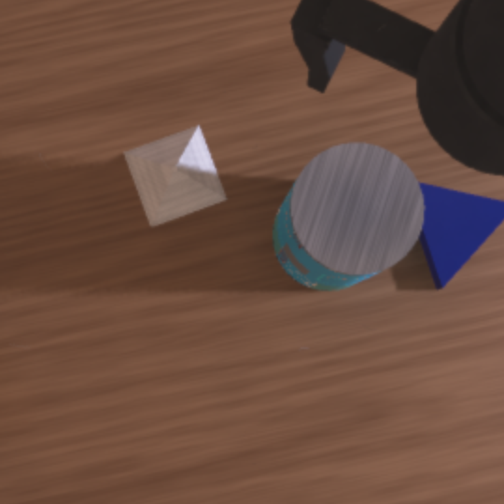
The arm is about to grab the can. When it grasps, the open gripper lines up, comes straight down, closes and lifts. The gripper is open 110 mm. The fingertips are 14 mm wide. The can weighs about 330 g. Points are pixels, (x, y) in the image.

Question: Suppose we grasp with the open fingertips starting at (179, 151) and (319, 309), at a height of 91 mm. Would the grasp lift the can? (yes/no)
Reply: no
